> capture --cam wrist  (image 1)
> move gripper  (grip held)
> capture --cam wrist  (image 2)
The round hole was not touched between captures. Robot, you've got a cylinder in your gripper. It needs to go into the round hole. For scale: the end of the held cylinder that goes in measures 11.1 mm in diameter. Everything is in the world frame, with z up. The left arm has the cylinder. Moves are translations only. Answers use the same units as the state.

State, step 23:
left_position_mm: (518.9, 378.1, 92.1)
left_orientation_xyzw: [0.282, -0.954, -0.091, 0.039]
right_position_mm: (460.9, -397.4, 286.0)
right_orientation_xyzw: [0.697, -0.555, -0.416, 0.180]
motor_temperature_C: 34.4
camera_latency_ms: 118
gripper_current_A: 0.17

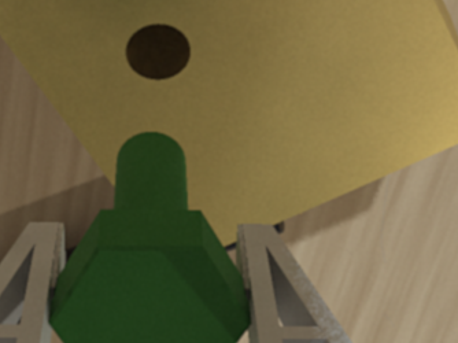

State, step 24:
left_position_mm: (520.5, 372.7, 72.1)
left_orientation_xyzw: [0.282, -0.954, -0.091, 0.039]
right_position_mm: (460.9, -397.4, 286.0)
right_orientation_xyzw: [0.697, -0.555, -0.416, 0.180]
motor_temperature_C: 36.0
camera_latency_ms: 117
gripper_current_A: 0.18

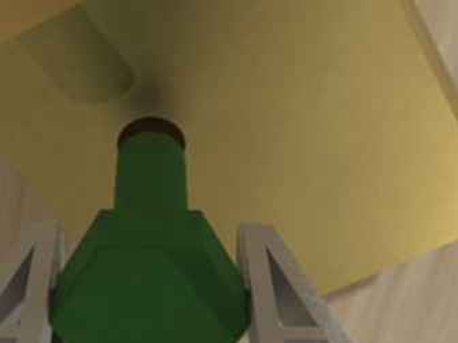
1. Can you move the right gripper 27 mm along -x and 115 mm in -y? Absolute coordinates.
(433.9, -512.4, 286.0)
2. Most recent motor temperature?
36.0 C
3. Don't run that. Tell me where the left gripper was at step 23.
(518.9, 378.1, 92.1)
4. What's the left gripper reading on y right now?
372.7
